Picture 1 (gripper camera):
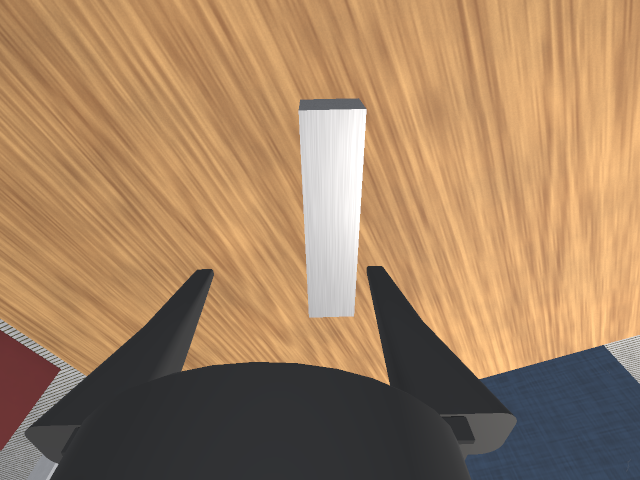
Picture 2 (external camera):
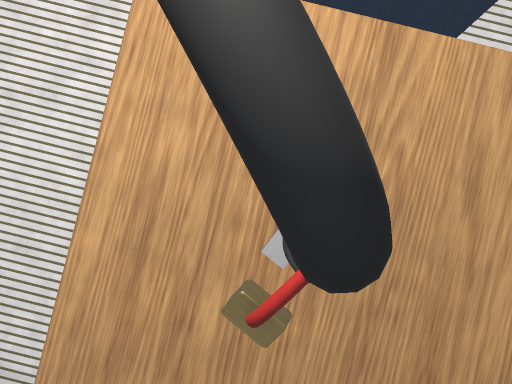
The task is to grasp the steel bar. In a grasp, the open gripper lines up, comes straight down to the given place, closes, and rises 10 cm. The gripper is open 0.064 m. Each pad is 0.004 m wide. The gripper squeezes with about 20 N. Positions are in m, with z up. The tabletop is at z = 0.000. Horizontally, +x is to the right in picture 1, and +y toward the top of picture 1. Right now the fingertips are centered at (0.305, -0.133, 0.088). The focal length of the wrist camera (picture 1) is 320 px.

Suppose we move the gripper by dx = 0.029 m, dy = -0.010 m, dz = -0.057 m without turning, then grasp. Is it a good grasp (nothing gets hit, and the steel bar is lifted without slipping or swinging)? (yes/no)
no
